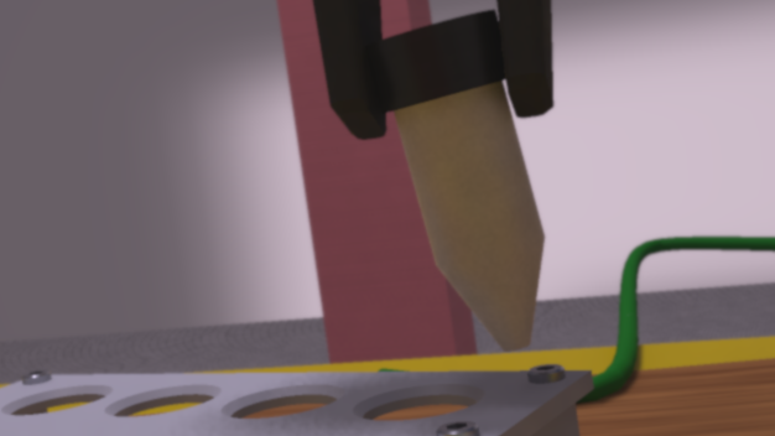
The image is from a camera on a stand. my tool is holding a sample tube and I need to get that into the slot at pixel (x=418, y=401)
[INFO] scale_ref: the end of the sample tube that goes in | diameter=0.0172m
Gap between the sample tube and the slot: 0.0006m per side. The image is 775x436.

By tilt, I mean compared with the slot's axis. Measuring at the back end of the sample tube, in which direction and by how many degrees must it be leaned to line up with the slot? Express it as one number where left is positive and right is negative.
-7.5°
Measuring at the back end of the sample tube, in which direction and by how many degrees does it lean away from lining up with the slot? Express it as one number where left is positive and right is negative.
+7.5°
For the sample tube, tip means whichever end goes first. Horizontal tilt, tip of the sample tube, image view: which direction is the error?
Right
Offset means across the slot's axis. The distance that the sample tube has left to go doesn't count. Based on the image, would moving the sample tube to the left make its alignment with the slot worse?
No
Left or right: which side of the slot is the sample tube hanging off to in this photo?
right
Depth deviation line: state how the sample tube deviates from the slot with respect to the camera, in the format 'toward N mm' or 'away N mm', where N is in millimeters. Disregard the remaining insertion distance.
toward 5.3 mm
